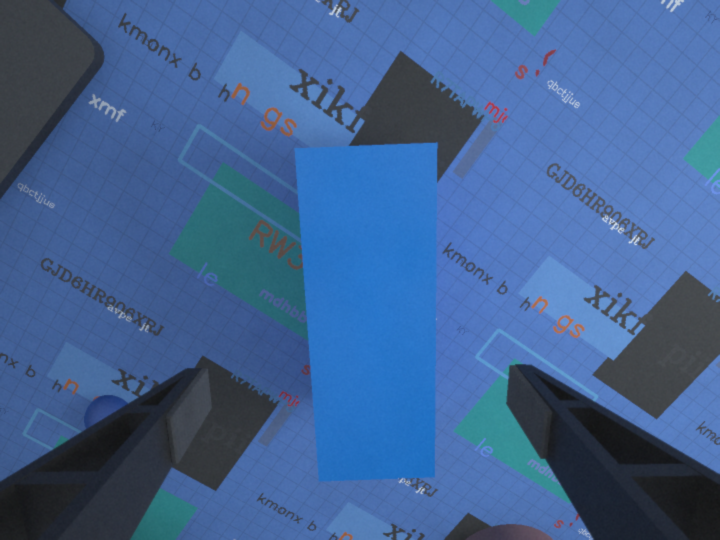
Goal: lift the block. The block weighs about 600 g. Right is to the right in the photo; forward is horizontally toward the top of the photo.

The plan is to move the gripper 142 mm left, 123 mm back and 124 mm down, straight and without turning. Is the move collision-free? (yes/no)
yes

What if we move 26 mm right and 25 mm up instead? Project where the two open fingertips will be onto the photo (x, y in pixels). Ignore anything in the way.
(291, 448) and (668, 443)

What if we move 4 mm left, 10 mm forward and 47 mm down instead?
(239, 298) and (455, 296)
